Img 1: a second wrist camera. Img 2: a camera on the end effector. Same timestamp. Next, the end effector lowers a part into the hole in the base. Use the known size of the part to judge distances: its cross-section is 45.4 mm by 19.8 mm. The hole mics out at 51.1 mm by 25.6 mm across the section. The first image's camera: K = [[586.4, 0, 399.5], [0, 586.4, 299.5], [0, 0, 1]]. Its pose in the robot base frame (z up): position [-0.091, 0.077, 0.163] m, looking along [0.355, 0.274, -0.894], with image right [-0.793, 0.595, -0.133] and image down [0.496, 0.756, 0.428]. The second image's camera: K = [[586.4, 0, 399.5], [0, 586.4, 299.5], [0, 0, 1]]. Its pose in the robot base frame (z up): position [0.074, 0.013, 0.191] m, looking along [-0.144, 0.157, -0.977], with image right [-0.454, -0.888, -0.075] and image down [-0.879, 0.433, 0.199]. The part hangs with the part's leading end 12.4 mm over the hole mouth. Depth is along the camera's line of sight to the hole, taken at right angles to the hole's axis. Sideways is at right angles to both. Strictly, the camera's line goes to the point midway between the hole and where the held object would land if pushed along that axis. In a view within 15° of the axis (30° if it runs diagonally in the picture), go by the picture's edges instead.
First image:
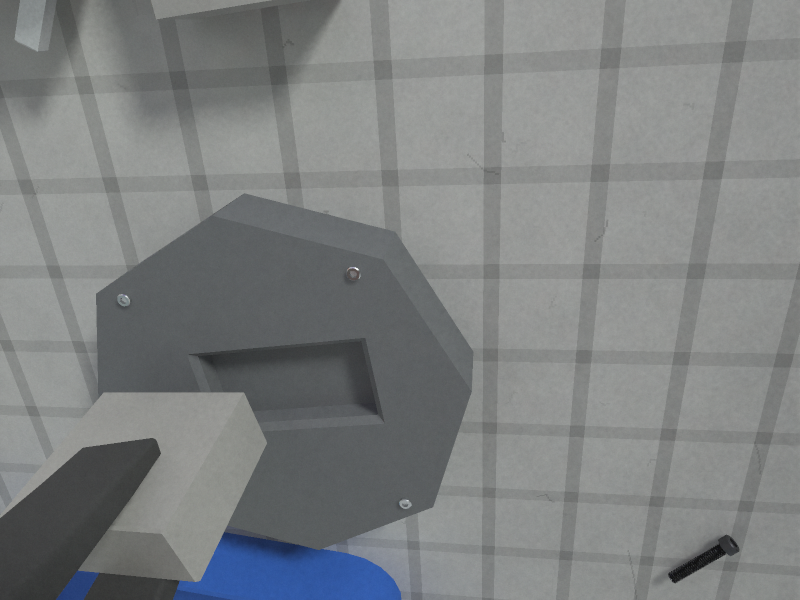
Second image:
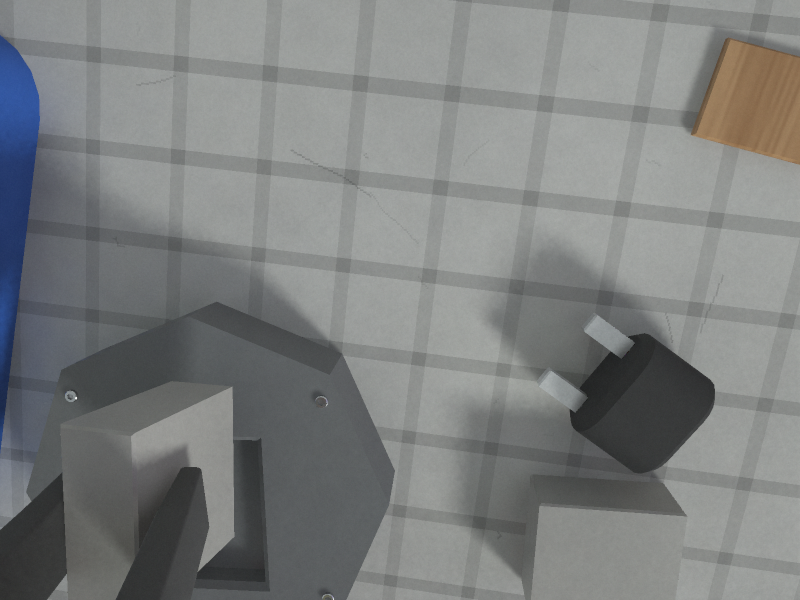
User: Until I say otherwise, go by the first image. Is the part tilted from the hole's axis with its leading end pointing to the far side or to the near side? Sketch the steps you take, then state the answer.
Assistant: Leading end at (186, 415)
30 mm back along its center line: (127, 505)
If it were straight, that would be at (129, 490)
The difference has a component of 15.3 px to the far side
At about 2.76 px/mm, that's 15.3 / 2.76 = 5.5 mm
Its tail end leans asin(5.5 / 30) = 11° that way, so its leading end points to the near side
So: Near side
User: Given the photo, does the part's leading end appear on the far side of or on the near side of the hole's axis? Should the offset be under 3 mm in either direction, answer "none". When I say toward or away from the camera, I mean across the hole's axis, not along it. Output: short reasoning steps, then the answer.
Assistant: The first image: leading end at (186, 415), hole at (286, 389)
The second image: leading end at (204, 458), hole at (221, 515)
Let g be the gap along the axis, d the offset away from the first image's camera, and s the offset to the right in the first image
s ≈ -20.1 mm
In the first image it looks 19.5 mm out along the axis: 0.63 g + 0.78 d + 0.07 s = 19.5
In the second image it looks -13.5 mm across the axis (right is positive): -0.99 d - 0.16 s = -13.5
Solving: g = 12.3 mm, d = 16.9 mm
So: Far side
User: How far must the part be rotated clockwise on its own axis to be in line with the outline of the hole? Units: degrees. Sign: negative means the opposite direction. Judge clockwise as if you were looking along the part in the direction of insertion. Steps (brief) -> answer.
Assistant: Across its leading end, its midline runs from (122, 415) to (254, 416)
Matched to the hole, that would run from (122, 415) to (254, 415)
So it's rolled about 1° clockwise
So: -1
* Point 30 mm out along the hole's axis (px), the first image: (249, 456)
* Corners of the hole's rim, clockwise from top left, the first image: (195, 359), (359, 344), (377, 418), (220, 428)
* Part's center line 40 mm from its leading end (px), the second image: (106, 521)
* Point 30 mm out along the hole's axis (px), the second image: (180, 575)
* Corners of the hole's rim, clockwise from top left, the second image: (176, 440), (255, 443), (263, 586), (189, 582)
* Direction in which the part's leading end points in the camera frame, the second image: [0.24, -0.10, 0.97]
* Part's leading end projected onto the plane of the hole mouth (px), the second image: (220, 440)
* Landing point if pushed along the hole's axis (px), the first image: (204, 391)
